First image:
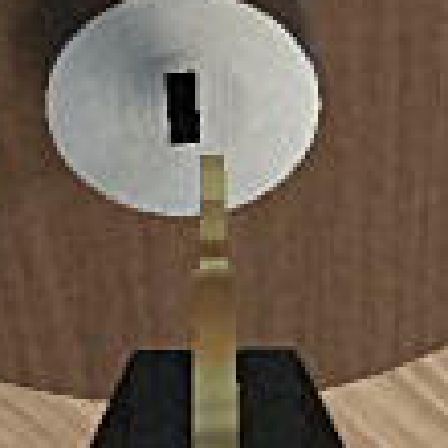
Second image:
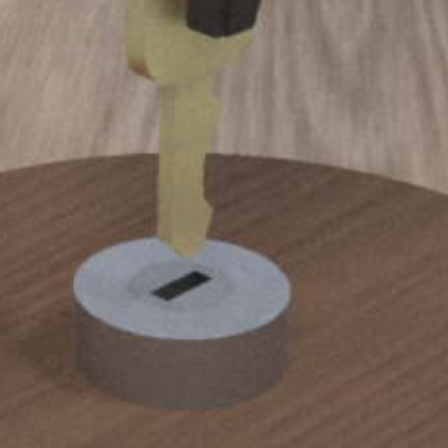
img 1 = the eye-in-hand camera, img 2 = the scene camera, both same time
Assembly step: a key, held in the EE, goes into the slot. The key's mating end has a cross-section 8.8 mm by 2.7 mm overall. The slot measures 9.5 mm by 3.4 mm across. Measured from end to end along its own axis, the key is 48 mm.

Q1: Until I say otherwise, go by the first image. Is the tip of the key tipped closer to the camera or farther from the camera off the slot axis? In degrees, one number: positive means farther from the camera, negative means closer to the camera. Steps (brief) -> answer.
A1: If it were straight, the key would be seen about 36° from end-on
It's seen about 36° from end-on
Its rear end leans 36 - 36 = 0°
So: 0
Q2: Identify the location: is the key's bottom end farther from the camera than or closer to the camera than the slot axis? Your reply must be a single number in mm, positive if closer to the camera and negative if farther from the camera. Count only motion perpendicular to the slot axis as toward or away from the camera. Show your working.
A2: The first image: tip at [211, 164], slot at [182, 108]
The second image: tip at [186, 252], slot at [181, 286]
Let g be the gap along the axis, d the offset away from the first image's camera, and s the offset to the right in the first image
s ≈ 3.1 mm
In the first image it looks 6.1 mm out along the axis: 0.56 g + 0.83 d - 0.01 s = 6.1
In the second image it looks 4.6 mm out along the axis: 0.88 g - 0.34 d - 0.32 s = 4.6
Solving: g = 7.3 mm, d = 2.5 mm
So: -2.5
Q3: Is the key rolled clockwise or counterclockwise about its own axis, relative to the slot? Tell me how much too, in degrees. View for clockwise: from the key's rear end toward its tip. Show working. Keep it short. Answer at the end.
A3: Across its tip, its midline runs from [198, 164] to [224, 164]
Matched to the slot, that would run from [198, 165] to [224, 164]
So it's rolled about 2° clockwise
So: clockwise, 2 degrees
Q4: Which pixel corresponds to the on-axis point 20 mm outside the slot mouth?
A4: [182, 219]
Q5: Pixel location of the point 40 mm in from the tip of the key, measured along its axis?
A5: [215, 426]
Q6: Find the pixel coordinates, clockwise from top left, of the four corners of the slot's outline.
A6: [164, 73], [196, 71], [200, 142], [169, 143]
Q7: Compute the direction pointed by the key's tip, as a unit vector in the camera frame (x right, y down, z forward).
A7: [-0.01, -0.71, 0.70]
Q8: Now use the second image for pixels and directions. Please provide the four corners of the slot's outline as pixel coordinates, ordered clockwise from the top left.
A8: [149, 293], [194, 270], [213, 278], [167, 301]
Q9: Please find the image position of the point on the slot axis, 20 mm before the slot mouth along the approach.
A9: [184, 153]
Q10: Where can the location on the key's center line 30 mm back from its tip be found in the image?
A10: [191, 46]
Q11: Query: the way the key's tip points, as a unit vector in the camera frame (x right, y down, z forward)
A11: [0.00, 0.95, 0.32]
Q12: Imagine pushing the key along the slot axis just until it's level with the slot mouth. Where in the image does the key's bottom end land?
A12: [185, 299]
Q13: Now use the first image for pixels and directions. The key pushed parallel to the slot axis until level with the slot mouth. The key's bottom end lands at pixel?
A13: [211, 126]
